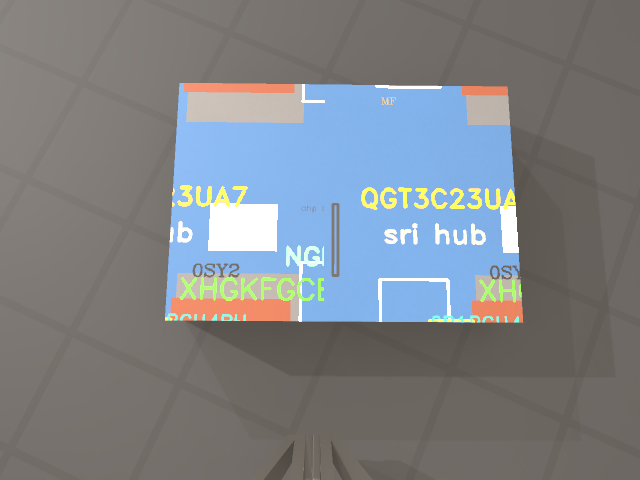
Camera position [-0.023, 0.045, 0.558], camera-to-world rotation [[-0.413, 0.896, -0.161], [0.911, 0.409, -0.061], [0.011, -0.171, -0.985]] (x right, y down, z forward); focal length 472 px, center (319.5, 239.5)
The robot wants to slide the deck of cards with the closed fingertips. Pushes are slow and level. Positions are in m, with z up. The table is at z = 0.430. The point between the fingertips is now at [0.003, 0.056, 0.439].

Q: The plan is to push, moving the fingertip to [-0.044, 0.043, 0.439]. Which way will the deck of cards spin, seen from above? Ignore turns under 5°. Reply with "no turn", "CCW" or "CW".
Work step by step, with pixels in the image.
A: The push goes from [312, 443] to [341, 244].
In the image, it goes mostly up.
The center of mass is at [342, 206].
The push's line passes through the center of mass.
Pushing up, through the center of mass, slides it with almost no turn.
Answer: no turn
